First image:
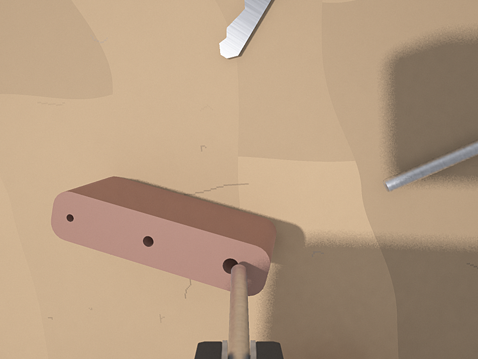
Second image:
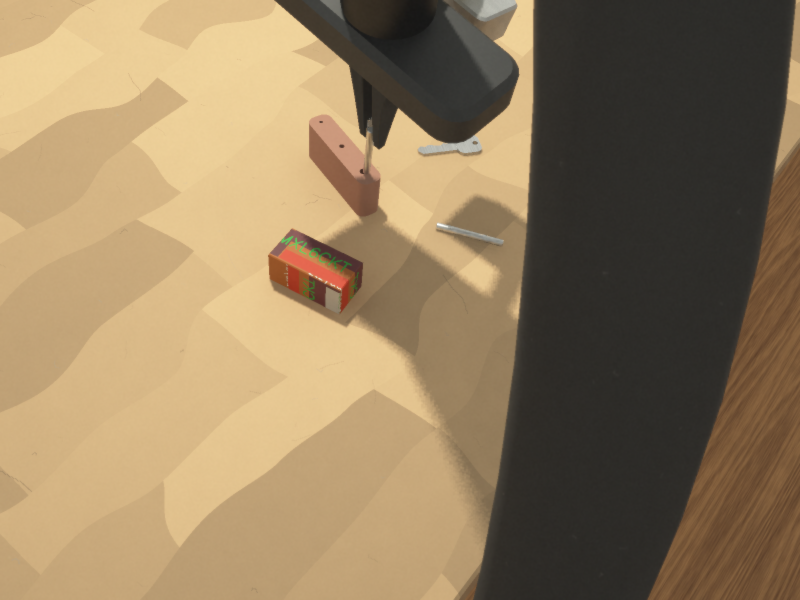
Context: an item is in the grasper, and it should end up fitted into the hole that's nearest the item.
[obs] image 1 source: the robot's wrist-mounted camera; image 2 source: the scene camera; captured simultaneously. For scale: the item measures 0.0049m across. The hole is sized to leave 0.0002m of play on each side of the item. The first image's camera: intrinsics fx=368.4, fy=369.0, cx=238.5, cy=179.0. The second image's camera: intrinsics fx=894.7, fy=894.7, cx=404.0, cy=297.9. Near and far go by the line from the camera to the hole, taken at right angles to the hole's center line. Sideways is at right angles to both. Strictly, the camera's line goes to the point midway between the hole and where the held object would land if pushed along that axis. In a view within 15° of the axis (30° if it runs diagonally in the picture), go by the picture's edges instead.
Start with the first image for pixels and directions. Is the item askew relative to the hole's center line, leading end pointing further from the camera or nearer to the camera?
nearer
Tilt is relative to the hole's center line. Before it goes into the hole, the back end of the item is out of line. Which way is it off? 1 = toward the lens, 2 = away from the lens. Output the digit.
2
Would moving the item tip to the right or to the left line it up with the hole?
left
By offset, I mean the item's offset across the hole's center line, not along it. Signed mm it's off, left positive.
-3 mm
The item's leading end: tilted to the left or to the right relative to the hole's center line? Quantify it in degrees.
left, 12 degrees
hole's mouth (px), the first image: (230, 266)
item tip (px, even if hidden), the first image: (238, 270)
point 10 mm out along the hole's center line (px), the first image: (224, 280)
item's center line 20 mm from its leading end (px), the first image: (238, 313)
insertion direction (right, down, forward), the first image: [0.16, -0.17, 0.97]
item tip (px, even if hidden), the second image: (366, 171)
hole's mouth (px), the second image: (363, 171)
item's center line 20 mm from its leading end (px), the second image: (368, 154)
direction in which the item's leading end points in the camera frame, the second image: [-0.10, 0.42, 0.90]
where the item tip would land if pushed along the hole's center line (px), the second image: (366, 173)
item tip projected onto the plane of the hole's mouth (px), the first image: (240, 267)
